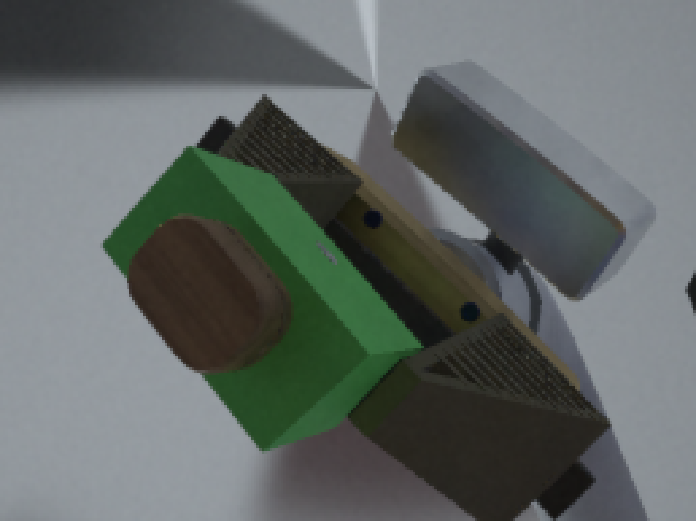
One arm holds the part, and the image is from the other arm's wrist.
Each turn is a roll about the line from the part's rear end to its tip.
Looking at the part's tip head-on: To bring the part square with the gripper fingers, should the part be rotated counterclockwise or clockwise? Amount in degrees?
counterclockwise, 5°
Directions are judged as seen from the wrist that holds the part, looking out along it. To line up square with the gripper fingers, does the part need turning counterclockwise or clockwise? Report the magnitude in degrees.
clockwise, 5°
